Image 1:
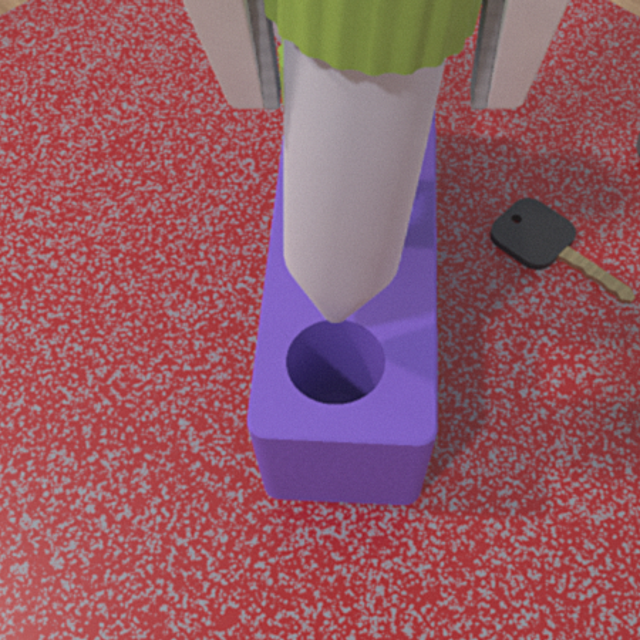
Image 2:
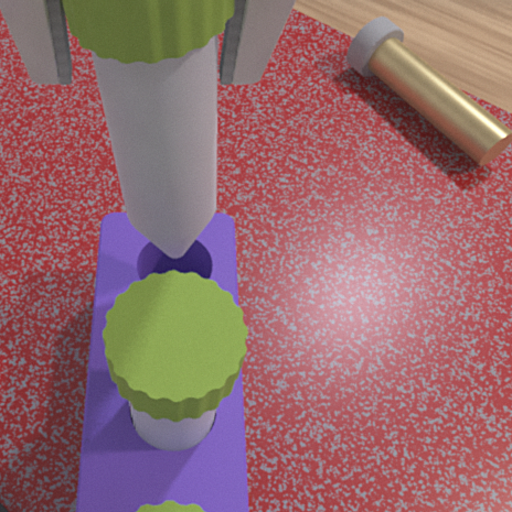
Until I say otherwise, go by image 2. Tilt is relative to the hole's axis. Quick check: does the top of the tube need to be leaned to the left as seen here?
No.

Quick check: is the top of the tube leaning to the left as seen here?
Yes.

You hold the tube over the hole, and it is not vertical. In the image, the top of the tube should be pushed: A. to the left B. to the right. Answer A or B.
B

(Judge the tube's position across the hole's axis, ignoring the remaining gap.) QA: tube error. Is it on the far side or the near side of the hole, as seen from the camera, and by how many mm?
Near side, 4 mm
